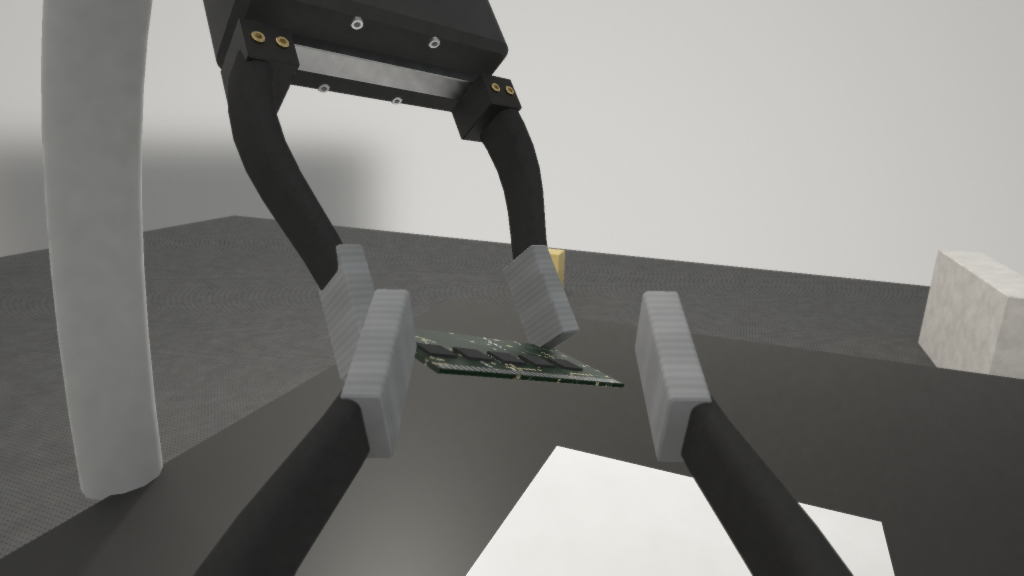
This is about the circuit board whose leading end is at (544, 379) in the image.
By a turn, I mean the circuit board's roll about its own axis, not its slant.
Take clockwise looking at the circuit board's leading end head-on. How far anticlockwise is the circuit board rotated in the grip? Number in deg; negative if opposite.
-12
